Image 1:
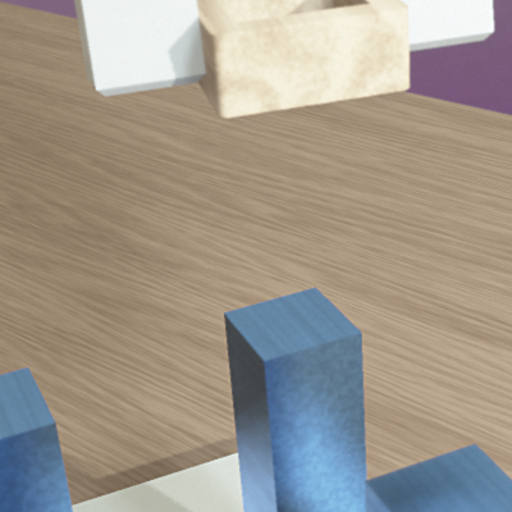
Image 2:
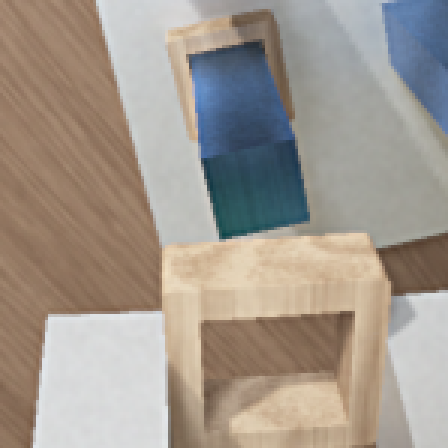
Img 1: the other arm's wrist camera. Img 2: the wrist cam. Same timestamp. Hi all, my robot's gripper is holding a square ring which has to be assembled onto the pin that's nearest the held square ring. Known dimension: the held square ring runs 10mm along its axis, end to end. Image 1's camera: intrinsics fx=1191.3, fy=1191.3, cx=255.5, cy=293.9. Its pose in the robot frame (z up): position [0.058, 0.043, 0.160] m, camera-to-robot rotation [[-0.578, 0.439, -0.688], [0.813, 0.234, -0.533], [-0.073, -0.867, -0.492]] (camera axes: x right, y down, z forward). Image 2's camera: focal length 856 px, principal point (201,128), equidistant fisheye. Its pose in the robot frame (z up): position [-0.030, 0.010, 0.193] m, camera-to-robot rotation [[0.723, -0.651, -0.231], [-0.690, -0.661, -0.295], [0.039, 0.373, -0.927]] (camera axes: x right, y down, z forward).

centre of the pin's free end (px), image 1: (291,322)
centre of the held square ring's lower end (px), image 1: (291,75)
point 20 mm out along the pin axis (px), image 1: (282,195)
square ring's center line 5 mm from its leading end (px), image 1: (289,37)
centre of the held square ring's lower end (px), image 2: (267,323)
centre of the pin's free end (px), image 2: (256,191)
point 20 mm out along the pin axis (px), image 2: (271,254)
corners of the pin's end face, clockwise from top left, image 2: (200,159), (295,138), (310,221), (220,240)
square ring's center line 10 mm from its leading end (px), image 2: (277,374)
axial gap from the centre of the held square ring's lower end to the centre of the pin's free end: 37 mm
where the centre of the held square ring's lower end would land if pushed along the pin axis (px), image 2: (242,189)
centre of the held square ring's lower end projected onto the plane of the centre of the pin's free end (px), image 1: (306,320)
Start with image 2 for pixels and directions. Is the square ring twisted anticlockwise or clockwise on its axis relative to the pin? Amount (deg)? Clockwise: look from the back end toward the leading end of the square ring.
10° clockwise
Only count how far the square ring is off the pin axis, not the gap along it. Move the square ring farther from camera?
Yes
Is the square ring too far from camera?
No
